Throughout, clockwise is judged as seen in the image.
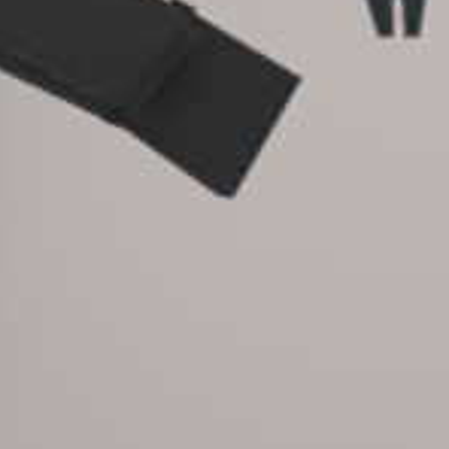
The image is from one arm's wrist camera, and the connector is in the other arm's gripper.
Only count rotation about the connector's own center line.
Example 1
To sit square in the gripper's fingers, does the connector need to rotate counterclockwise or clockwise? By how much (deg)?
15° clockwise
